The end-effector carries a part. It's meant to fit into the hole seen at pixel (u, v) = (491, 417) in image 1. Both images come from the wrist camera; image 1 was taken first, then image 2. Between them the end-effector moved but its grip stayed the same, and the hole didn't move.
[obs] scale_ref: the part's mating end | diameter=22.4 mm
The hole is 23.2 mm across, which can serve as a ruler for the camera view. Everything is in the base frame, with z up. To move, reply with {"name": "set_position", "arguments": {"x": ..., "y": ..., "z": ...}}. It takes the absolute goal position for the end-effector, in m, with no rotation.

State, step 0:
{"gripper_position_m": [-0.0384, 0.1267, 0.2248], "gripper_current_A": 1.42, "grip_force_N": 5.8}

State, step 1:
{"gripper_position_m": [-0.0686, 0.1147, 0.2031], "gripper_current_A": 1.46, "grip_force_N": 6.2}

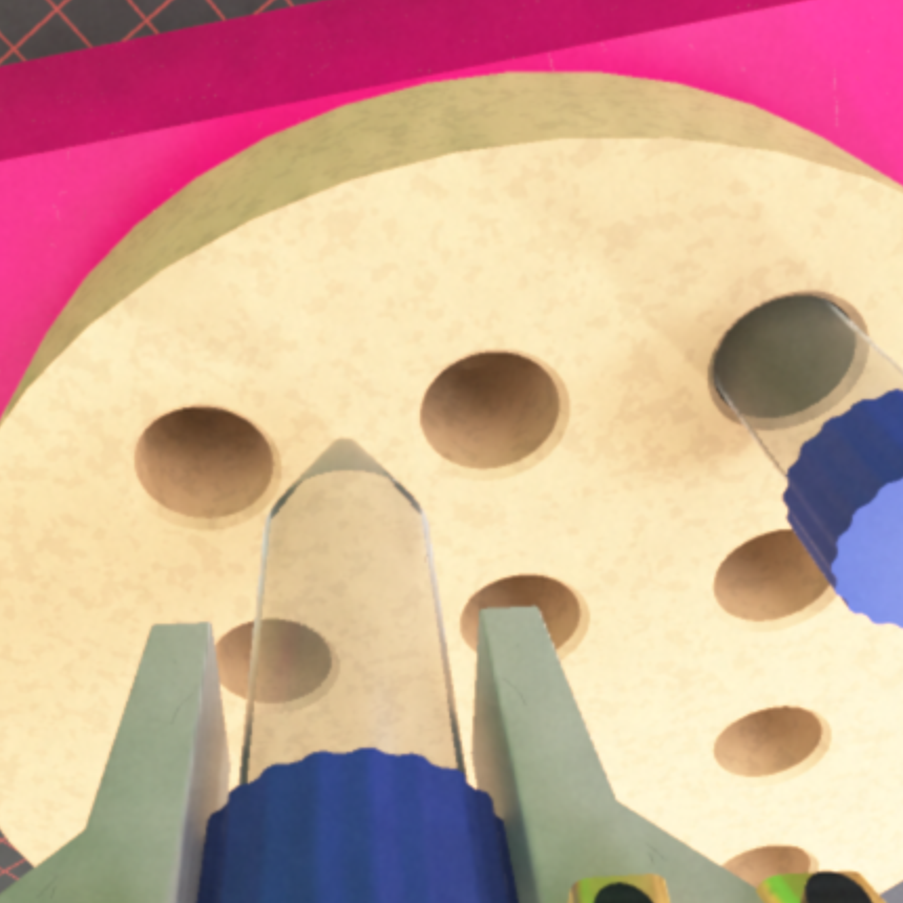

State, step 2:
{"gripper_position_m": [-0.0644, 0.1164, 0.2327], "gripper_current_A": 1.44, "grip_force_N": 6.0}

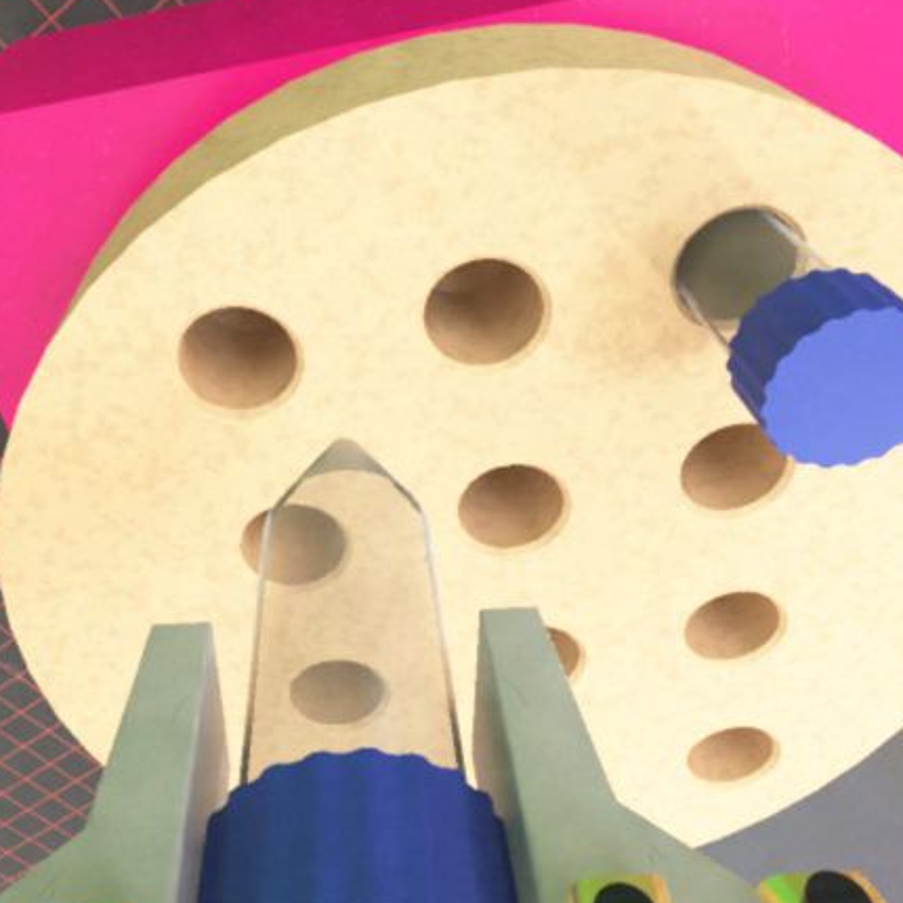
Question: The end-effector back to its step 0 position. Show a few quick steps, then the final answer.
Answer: Now at [-0.0644, 0.1164, 0.2327]
Move by [0.0260, 0.0103, -0.0079]
x: -0.0644 + 0.0260 = -0.0384
y: 0.1164 + 0.0103 = 0.1267
z: 0.2327 - 0.0079 = 0.2248
=> {"name": "set_position", "arguments": {"x": -0.0384, "y": 0.1267, "z": 0.2248}}
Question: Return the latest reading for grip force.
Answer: 6.0 N
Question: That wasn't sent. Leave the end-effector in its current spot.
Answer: {"name": "set_position", "arguments": {"x": -0.0644, "y": 0.1164, "z": 0.2327}}
